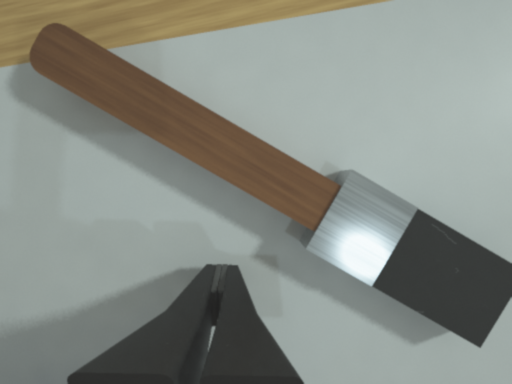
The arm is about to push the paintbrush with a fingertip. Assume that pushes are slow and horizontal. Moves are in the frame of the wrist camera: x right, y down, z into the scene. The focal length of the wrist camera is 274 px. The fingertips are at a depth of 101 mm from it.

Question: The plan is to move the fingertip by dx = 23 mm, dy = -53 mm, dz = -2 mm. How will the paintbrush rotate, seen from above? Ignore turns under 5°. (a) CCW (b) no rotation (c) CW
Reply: c

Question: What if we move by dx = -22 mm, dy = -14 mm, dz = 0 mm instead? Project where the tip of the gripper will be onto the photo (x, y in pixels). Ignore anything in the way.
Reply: (163, 241)
